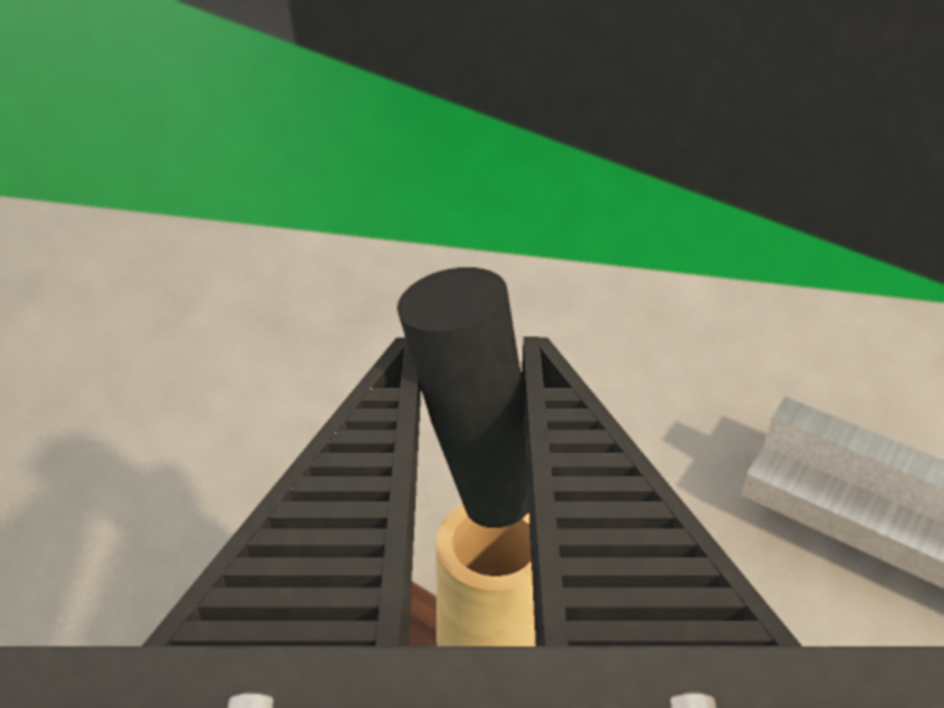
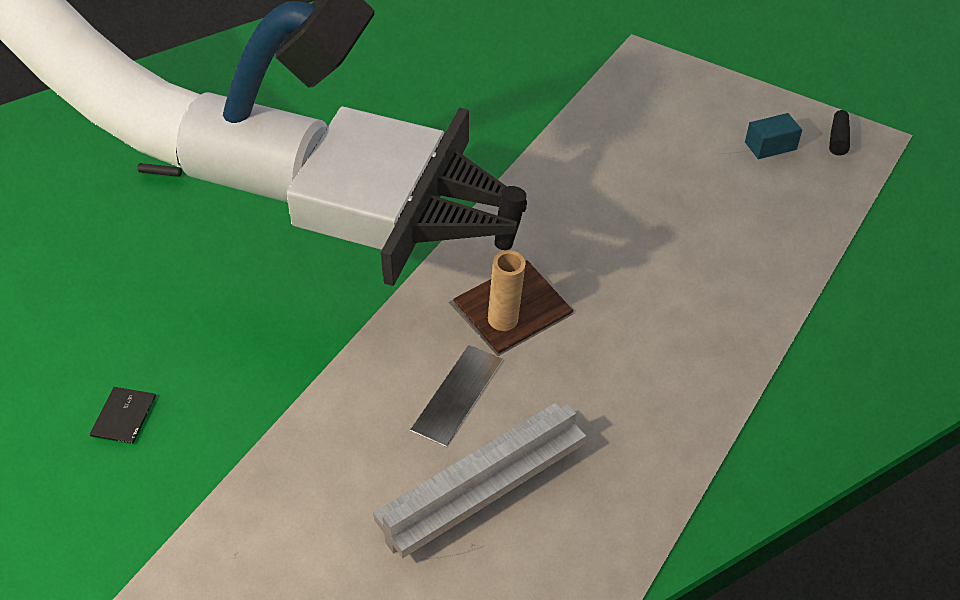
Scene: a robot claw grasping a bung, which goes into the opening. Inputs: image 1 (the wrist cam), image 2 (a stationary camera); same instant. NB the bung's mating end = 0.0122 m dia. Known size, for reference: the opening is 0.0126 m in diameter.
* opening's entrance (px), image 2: (509, 262)
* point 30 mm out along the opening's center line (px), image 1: (501, 389)
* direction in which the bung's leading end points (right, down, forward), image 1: [0.18, 0.79, 0.59]
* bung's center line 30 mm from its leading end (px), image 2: (512, 199)
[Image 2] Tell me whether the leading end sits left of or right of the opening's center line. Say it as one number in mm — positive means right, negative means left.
-4.1
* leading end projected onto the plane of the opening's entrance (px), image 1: (495, 564)
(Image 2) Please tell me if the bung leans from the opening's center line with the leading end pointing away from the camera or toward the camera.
toward
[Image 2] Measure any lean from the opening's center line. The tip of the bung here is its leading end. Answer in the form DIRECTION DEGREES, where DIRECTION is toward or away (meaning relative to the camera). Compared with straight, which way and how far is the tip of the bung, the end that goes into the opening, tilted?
toward 10.4
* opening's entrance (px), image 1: (494, 542)
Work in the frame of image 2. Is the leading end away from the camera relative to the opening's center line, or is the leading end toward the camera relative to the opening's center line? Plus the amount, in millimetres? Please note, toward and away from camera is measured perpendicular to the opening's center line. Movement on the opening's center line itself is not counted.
away, 0.9 mm
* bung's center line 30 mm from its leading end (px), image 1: (457, 323)
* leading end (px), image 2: (503, 244)
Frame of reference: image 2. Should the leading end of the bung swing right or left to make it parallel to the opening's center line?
right
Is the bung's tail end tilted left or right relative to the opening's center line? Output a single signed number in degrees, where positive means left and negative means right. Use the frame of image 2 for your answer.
-4.6
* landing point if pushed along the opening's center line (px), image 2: (501, 260)
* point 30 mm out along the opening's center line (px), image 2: (513, 225)
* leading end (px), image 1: (499, 501)
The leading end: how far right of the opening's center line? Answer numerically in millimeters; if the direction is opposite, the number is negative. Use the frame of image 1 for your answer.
0.4
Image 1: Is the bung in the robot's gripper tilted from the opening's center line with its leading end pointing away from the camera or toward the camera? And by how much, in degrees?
toward, 1.4 degrees
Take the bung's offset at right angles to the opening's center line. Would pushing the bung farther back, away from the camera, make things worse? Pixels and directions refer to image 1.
No
